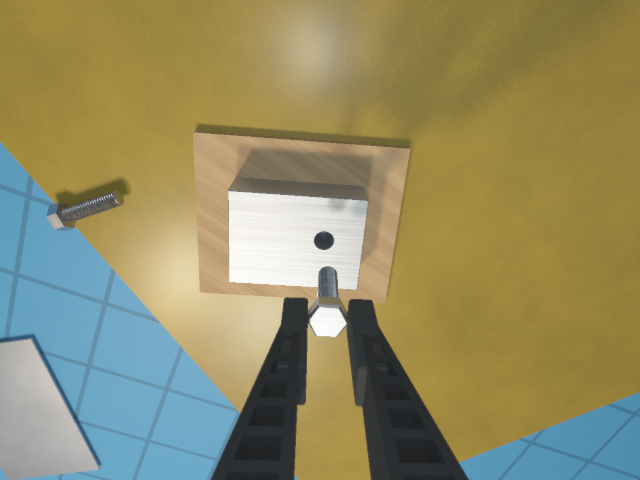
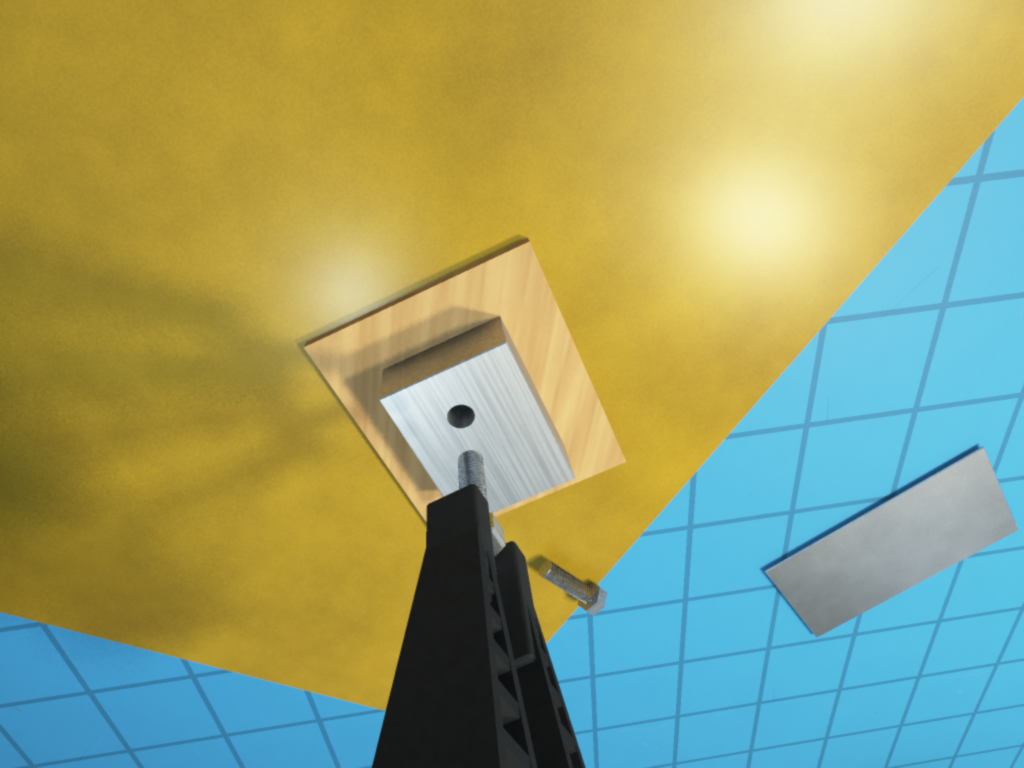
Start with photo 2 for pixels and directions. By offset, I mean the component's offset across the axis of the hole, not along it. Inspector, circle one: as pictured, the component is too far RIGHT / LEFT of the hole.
Right
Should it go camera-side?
No.
